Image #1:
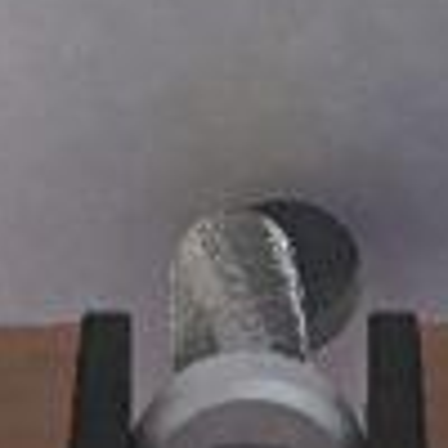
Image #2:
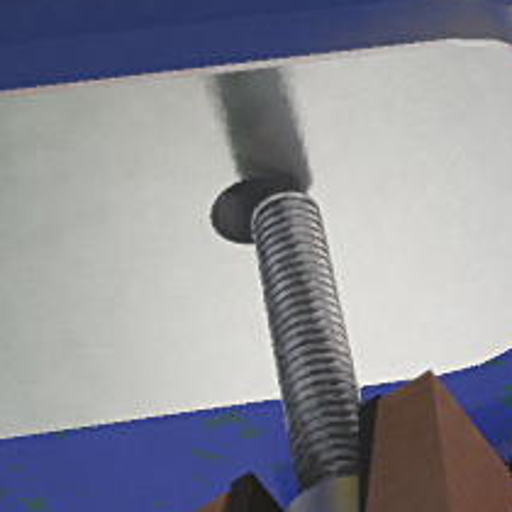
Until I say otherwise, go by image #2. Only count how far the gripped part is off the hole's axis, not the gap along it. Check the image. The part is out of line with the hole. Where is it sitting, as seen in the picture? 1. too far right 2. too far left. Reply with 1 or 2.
1
